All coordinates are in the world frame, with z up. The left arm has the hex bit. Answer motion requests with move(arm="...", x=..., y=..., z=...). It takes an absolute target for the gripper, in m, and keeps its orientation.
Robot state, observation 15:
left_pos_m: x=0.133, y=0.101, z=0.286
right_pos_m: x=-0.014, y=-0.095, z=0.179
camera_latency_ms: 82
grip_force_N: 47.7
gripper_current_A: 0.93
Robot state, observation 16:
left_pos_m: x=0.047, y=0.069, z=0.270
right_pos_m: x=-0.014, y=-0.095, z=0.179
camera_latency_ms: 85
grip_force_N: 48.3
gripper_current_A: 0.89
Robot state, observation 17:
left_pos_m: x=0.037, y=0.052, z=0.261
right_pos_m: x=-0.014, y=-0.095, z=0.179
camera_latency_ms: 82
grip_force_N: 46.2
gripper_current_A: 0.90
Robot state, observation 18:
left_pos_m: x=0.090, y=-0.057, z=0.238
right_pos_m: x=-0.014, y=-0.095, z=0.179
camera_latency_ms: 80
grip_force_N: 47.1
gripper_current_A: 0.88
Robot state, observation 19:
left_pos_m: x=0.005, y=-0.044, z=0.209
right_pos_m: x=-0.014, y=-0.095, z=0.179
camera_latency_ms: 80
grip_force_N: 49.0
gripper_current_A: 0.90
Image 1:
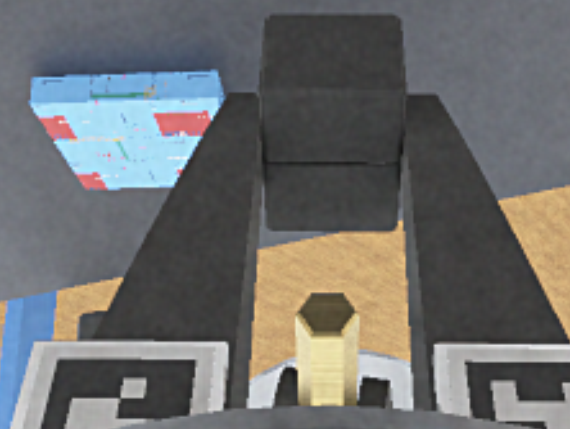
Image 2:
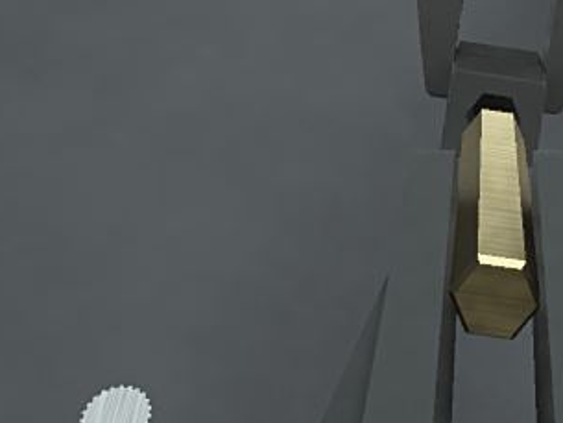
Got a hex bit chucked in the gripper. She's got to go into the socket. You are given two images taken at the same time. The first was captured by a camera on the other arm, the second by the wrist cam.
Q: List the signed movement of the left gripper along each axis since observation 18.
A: x=-0.085, y=0.013, z=-0.029
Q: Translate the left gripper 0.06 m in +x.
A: move(arm="left", x=0.065, y=-0.044, z=0.209)
